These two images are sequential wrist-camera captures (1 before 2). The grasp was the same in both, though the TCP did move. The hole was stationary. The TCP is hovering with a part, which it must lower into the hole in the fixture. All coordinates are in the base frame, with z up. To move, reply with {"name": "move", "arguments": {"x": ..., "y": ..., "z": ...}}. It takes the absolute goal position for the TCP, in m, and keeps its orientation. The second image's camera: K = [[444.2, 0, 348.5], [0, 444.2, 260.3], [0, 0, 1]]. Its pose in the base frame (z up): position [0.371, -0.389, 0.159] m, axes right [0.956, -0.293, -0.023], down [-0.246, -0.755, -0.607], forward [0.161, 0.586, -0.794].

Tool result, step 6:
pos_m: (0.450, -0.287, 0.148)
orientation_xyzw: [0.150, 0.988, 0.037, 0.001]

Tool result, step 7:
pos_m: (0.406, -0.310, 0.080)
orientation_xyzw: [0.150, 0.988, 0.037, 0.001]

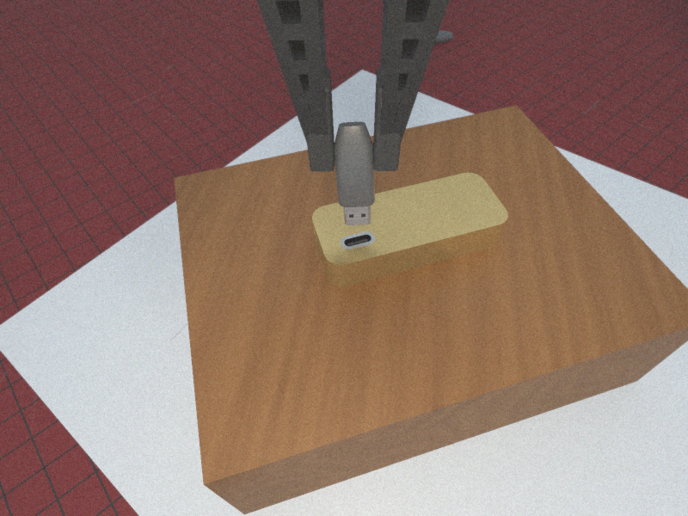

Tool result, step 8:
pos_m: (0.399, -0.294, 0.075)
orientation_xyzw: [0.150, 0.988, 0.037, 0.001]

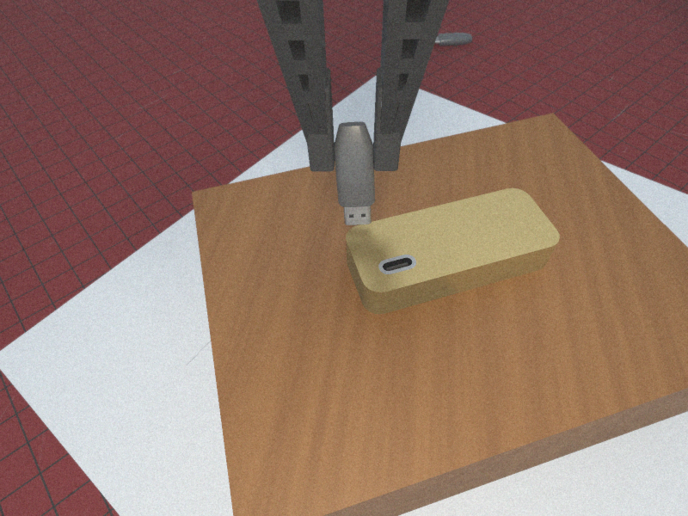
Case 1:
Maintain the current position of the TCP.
{"name": "move", "arguments": {"x": 0.399, "y": -0.294, "z": 0.075}}
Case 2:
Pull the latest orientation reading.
[0.150, 0.988, 0.037, 0.001]
